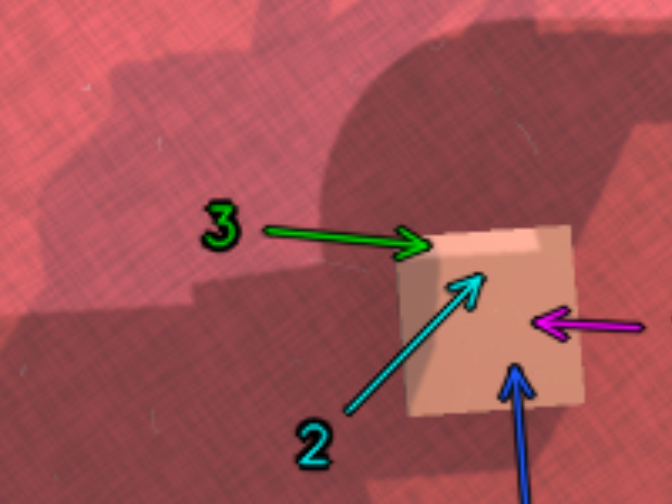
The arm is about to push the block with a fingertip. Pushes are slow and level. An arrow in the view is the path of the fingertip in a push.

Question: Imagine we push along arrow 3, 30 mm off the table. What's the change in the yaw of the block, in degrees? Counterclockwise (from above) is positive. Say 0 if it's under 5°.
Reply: -16
